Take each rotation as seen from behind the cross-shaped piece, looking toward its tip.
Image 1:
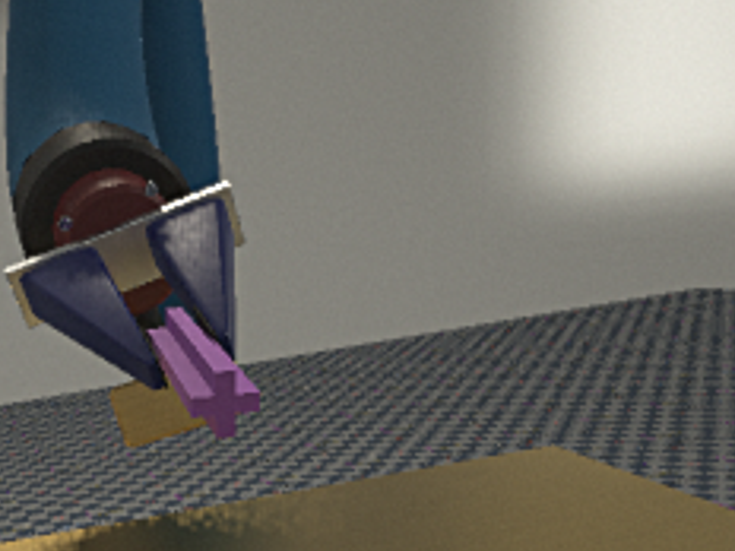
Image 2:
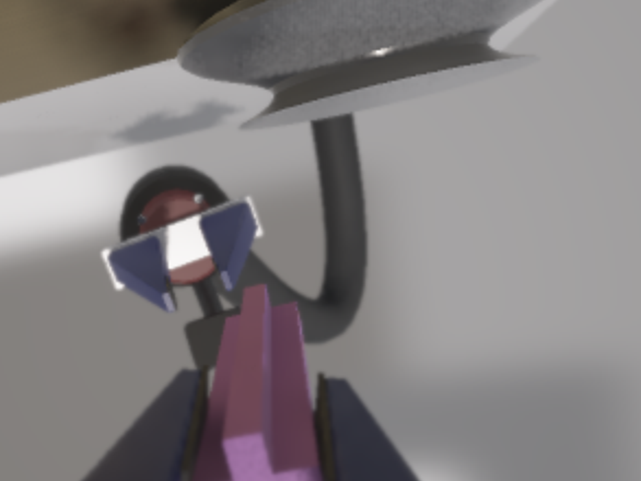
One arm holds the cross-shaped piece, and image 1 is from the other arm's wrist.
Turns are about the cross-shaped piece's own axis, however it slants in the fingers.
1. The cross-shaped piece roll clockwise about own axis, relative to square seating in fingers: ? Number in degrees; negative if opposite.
-16
